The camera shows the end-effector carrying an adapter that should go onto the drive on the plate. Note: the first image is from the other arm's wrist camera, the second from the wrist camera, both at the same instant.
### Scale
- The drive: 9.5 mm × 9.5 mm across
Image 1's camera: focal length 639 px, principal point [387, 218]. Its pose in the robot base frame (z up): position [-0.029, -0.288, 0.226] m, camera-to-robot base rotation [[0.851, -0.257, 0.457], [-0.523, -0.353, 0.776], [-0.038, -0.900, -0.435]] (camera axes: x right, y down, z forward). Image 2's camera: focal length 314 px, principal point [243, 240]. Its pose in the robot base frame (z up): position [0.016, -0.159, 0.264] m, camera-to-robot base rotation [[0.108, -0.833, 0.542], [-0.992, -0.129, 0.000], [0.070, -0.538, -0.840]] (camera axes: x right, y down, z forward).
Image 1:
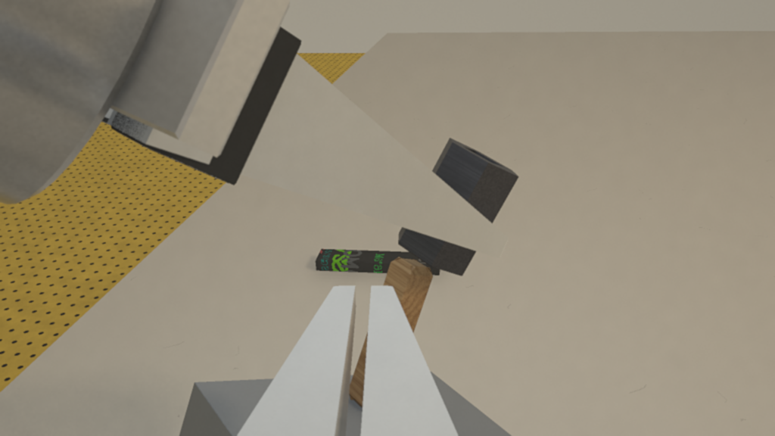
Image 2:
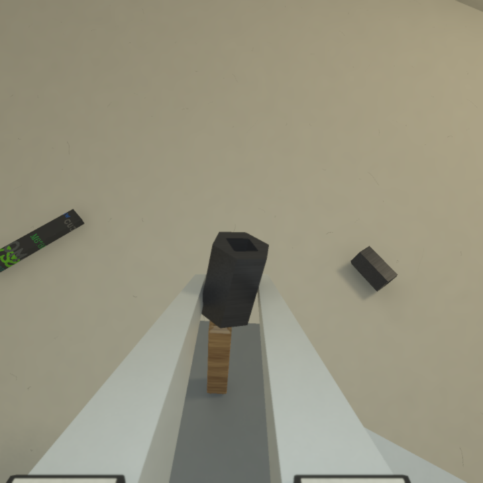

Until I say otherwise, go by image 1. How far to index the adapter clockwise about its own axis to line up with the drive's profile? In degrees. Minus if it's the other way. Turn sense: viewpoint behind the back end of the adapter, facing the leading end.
21
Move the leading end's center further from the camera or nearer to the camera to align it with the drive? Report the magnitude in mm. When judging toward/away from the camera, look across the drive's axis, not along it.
0.8 mm nearer
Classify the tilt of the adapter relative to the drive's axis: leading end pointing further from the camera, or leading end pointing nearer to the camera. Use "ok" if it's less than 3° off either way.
ok
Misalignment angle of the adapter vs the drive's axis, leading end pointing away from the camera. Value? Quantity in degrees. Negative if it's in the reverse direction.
2
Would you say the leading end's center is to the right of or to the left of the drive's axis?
Right
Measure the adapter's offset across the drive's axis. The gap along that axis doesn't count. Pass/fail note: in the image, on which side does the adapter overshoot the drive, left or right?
Right
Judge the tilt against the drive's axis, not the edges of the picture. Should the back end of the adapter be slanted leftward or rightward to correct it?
It should be slanted leftward.
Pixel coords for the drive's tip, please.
[414, 262]
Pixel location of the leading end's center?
[429, 254]
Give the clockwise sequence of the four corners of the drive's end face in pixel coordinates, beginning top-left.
[396, 256], [415, 258], [432, 269], [412, 267]
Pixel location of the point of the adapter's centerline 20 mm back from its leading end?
[462, 194]
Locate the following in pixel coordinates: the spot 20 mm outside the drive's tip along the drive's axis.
[436, 197]
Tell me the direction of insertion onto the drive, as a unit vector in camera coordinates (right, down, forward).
[-0.31, 0.94, 0.17]
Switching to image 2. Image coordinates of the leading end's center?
[225, 310]
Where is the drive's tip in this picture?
[220, 321]
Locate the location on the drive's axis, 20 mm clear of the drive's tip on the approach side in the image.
[222, 284]
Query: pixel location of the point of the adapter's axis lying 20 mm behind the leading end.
[235, 270]
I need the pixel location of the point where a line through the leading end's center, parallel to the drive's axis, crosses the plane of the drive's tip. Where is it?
[225, 316]
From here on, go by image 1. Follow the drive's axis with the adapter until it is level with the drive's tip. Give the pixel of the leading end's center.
[425, 265]
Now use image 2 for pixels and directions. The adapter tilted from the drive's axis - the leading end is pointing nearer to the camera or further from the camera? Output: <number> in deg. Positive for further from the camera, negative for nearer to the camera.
-5
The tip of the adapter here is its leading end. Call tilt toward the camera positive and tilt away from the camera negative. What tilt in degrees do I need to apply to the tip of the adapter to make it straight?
-5°
